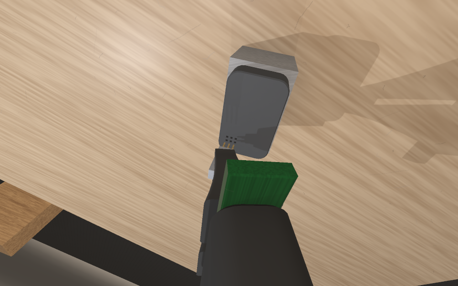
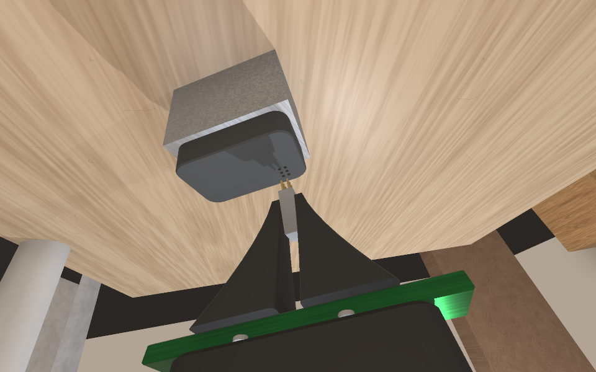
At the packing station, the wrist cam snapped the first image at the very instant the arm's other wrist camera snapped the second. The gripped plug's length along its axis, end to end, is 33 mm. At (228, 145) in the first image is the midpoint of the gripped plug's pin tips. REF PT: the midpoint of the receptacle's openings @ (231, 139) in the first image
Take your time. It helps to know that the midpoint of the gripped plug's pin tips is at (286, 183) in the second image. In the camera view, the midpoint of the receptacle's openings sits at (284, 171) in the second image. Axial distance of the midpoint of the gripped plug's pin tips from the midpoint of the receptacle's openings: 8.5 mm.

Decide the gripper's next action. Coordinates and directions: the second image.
It's lined up and straight, so guide it straight in.
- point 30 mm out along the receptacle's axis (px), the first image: (221, 164)
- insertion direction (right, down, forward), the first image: [0.22, -0.58, 0.79]
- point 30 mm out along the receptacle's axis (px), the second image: (292, 216)
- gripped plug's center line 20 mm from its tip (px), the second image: (291, 213)
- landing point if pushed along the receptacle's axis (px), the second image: (284, 171)
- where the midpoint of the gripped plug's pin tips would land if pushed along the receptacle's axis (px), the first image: (231, 139)
